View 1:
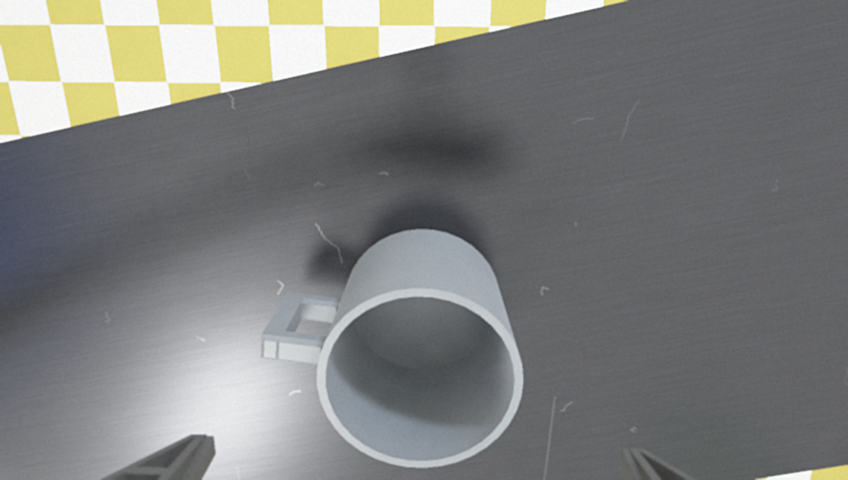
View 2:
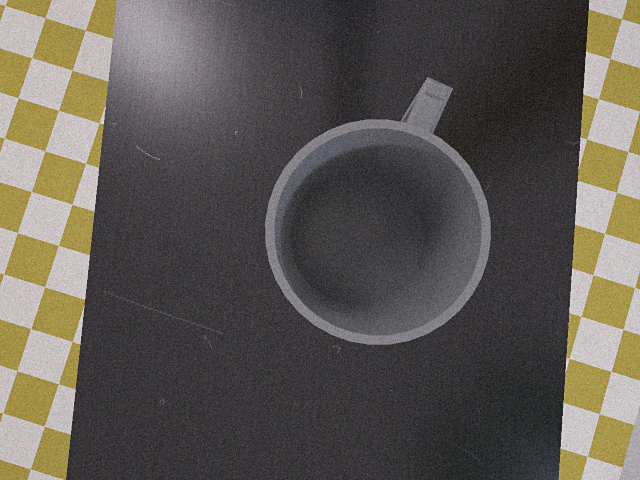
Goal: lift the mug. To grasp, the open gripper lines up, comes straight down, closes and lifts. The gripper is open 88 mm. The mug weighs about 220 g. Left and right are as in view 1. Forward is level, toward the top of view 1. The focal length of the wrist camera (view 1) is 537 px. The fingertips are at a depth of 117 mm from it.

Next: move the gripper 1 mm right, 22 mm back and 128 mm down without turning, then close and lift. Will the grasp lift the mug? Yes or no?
Yes

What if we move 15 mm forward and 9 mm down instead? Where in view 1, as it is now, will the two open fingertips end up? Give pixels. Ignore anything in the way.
[223, 360] and [613, 374]

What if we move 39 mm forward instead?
[191, 277] and [641, 292]
